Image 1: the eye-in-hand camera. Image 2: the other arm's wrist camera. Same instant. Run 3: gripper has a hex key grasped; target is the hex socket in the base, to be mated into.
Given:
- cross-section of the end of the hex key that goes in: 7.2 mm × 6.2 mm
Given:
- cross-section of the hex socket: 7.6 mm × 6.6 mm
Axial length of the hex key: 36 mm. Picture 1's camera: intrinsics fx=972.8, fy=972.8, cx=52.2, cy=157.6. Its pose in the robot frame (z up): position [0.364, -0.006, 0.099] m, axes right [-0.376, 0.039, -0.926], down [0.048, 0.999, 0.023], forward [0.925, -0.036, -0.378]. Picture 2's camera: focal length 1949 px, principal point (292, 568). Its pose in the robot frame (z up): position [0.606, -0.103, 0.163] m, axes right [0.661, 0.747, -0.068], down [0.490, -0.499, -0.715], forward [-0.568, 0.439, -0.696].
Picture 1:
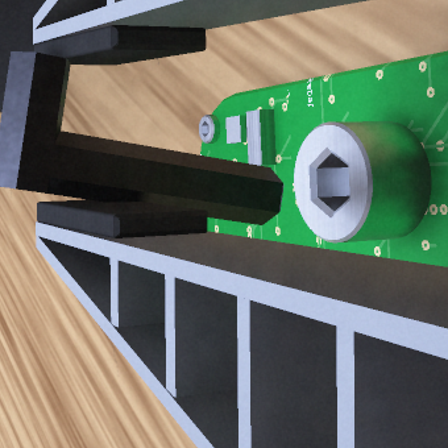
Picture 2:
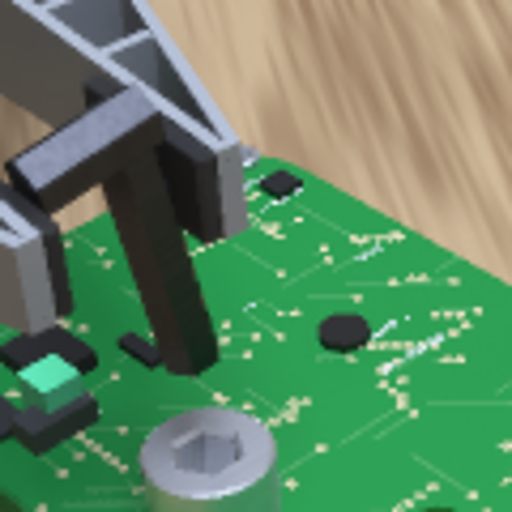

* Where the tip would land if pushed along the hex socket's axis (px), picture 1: (342, 193)
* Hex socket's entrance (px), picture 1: (328, 182)
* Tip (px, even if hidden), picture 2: (193, 358)
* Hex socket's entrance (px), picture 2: (207, 449)
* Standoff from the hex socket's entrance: 11 mm
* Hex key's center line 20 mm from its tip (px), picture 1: (123, 173)

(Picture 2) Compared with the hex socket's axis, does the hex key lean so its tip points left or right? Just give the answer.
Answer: Right
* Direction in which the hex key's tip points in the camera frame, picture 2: [0.20, 0.62, 0.76]
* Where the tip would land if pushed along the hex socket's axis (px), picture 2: (202, 433)

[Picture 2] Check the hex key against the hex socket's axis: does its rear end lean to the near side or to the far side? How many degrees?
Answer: 6° to the near side

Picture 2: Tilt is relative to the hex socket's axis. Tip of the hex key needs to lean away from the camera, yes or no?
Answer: No
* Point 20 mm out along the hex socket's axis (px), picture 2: (188, 307)

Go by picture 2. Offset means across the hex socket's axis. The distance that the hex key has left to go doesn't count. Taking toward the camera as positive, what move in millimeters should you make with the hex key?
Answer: 3 mm
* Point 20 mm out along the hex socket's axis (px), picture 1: (193, 187)
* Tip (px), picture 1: (269, 196)
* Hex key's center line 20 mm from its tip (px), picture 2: (147, 222)

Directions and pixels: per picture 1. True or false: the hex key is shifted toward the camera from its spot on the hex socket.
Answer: True

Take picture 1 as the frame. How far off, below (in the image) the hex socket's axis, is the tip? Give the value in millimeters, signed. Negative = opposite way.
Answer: 1
